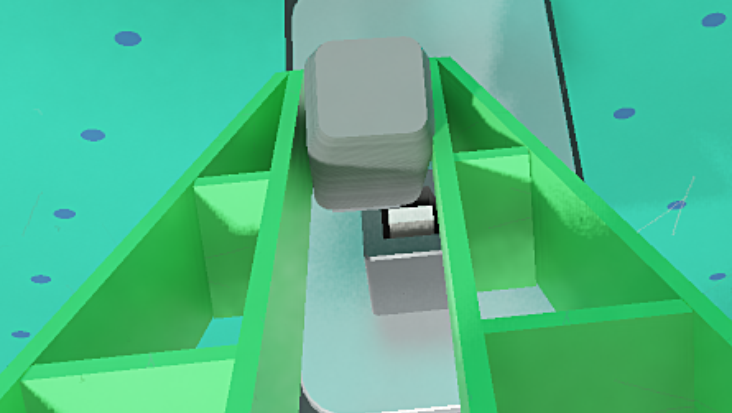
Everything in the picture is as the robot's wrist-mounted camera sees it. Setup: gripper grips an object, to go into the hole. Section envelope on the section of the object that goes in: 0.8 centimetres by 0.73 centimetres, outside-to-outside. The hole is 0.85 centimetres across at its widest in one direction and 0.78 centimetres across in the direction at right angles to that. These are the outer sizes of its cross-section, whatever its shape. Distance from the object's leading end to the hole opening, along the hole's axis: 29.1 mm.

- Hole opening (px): [410, 211]
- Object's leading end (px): [364, 180]
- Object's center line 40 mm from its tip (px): [370, 90]
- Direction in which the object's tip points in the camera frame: [-0.08, 0.36, 0.93]
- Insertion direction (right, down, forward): [0.01, 0.62, 0.79]
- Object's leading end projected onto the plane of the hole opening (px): [377, 280]

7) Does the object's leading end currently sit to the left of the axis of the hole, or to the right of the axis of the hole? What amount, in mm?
Left, 5.6 mm

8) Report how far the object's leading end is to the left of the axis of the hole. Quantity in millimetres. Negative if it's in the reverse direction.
5.6

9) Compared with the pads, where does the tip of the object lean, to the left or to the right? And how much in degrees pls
Left, 4.1 deg

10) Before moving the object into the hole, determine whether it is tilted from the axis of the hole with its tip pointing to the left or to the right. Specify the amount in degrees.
Left, 2.9 deg

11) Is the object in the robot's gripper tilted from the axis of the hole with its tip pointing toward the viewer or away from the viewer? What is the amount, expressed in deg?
Away, 17.3 deg

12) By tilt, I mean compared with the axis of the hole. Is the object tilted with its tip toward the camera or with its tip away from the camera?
It's tilted 17.3° with its tip away from the camera.

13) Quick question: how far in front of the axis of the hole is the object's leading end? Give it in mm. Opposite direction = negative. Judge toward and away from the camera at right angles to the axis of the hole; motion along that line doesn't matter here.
9.9

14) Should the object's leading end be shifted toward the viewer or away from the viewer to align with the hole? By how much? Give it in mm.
Away, 9.9 mm
